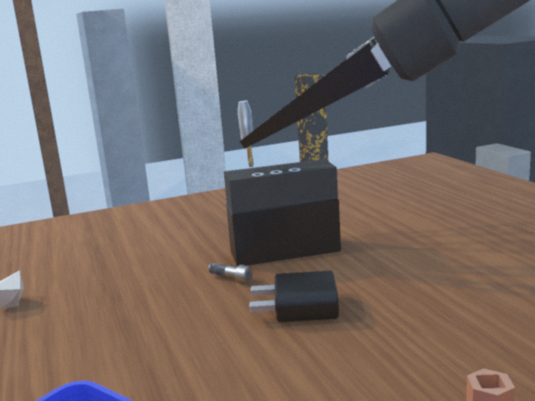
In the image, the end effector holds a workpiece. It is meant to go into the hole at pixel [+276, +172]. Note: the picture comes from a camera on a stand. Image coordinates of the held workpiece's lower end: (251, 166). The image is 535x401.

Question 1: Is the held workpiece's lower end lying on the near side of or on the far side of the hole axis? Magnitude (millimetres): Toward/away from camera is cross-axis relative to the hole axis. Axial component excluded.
Unclear from this view: somewhere between 0.0 mm and 12.0 mm to the far side. A closer look or another angle would help.
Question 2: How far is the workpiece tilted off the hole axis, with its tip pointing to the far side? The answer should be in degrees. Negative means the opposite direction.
-1
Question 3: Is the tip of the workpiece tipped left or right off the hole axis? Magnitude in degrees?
right, 2 degrees
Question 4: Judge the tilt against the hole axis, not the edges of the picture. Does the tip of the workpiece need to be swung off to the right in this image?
No.
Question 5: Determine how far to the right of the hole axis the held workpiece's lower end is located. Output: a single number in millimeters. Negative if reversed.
-18.0
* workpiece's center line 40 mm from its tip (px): (244, 113)
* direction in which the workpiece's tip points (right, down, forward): [0.12, 0.95, 0.29]
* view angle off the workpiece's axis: 77 degrees
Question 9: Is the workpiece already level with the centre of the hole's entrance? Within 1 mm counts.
no
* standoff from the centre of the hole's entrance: 3.3 mm
